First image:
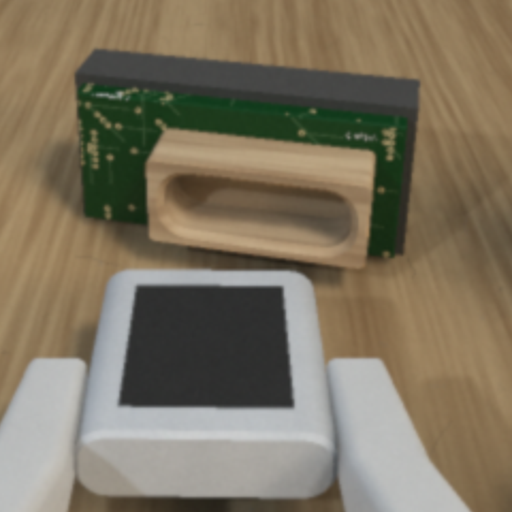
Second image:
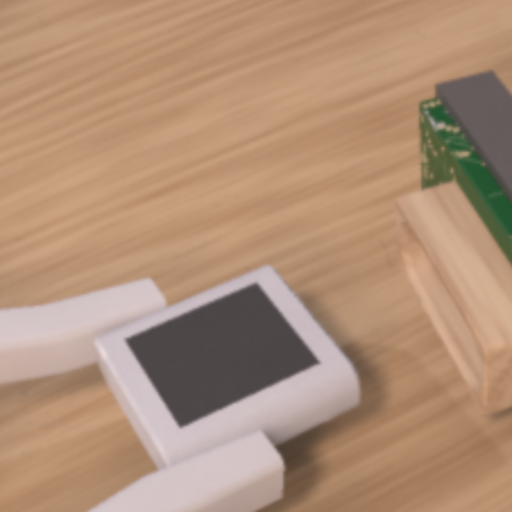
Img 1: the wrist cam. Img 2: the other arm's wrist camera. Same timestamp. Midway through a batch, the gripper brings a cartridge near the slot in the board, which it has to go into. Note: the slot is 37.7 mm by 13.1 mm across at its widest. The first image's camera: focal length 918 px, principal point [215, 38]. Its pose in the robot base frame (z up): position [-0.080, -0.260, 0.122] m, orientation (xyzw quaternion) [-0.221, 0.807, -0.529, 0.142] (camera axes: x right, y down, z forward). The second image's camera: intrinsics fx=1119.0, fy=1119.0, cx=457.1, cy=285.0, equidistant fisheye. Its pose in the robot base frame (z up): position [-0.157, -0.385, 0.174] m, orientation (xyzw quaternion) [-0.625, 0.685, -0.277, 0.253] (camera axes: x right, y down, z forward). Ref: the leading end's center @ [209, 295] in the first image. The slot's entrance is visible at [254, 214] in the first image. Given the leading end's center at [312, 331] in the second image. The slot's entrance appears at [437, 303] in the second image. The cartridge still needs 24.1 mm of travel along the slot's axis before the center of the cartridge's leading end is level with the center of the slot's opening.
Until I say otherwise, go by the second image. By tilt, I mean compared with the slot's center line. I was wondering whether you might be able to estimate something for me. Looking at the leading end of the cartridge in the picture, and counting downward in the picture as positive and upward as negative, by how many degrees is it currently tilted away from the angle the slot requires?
-7°
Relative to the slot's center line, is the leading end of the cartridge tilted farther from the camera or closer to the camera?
Farther
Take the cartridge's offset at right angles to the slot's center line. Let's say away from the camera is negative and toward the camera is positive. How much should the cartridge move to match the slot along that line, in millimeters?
+3.4 mm
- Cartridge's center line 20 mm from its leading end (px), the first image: [207, 375]
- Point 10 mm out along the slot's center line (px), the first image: [245, 244]
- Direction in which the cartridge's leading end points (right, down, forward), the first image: [0.01, -0.35, 0.94]
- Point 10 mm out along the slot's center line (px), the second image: [388, 318]
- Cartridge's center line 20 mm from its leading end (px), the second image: [219, 374]
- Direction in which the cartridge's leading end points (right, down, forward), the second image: [0.82, -0.38, 0.44]
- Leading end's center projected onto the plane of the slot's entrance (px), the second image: [430, 295]
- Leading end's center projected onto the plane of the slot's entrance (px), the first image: [236, 217]
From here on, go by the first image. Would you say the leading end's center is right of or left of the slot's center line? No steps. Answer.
Left
